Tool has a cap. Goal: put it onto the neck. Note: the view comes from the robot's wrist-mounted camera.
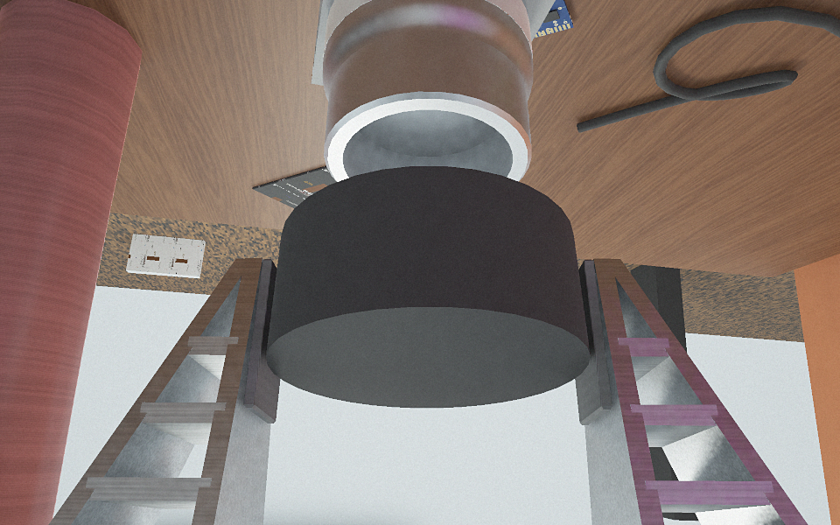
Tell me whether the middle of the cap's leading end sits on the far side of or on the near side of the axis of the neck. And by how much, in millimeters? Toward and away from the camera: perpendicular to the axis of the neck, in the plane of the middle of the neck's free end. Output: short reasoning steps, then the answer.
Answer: Leading end at (427, 251), neck at (427, 165)
Gap along the axis ≈ 30.8 mm
Pushed straight on, it lands at (427, 120)
Its miss has a component of 44.3 px to the near side
Scale that way ≈ 2.7 px/mm
Offset = 44.3 / 2.7 = 16.4 mm
Answer: near side, 16.4 mm
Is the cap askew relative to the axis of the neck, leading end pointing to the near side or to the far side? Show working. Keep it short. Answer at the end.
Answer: If it were straight, the cap would be seen about 64° from end-on
It's seen about 61° from end-on
Its tail end leans 64 - 61 = 3° to the near side, so its leading end points to the far side
Answer: far side
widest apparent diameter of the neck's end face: 200 px
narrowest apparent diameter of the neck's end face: 115 px
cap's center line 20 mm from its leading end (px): (427, 352)
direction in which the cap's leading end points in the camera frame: [0.00, -0.89, 0.46]
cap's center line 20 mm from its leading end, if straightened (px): (426, 354)
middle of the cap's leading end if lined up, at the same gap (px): (427, 285)
